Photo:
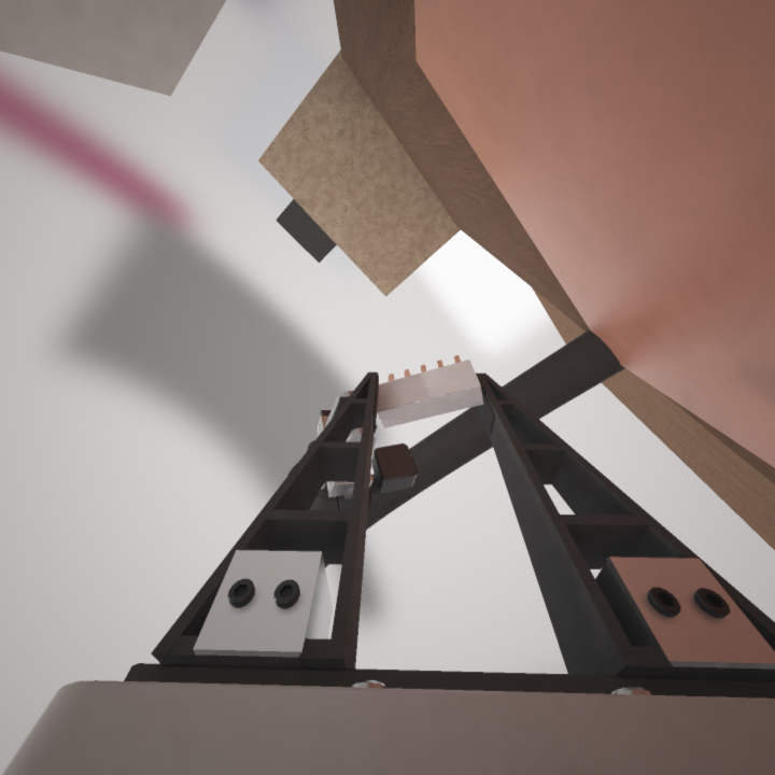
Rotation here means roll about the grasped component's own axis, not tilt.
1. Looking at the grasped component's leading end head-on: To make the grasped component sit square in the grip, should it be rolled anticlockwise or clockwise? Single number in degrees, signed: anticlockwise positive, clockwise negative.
18
